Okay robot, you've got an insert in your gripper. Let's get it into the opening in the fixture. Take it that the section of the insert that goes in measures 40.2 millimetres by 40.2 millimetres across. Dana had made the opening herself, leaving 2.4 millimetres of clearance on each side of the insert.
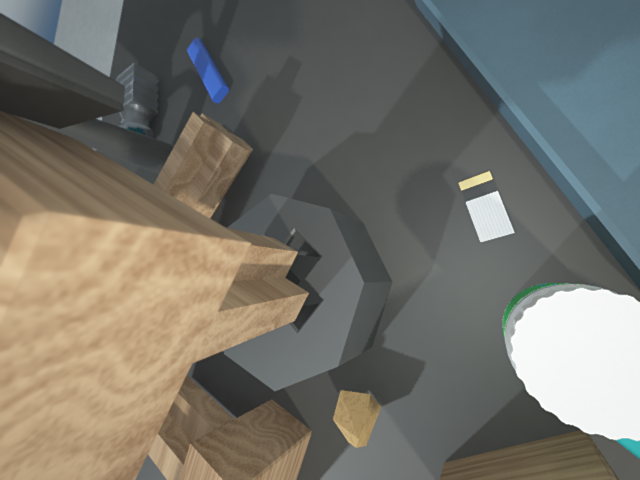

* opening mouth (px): (279, 280)
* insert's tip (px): (266, 283)
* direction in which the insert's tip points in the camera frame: [0.33, 0.10, 0.94]

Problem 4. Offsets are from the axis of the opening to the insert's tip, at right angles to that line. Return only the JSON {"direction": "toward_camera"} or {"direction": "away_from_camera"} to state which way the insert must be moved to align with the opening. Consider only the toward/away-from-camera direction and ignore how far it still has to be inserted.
{"direction": "toward_camera"}

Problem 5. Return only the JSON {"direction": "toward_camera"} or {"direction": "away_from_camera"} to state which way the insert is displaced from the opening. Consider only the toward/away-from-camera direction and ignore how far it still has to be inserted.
{"direction": "away_from_camera"}

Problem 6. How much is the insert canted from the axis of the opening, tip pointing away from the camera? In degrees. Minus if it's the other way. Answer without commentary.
12

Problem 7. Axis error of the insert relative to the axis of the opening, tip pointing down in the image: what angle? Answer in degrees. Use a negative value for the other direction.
-2

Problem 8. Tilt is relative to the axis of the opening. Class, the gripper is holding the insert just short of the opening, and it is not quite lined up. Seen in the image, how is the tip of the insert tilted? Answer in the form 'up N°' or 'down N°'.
up 2°

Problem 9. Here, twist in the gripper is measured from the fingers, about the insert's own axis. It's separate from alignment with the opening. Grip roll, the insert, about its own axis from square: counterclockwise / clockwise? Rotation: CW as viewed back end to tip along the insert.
clockwise

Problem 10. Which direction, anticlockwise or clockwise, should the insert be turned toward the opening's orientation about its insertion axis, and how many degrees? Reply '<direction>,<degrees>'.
clockwise,13

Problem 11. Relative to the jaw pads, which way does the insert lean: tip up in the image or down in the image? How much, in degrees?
4° down
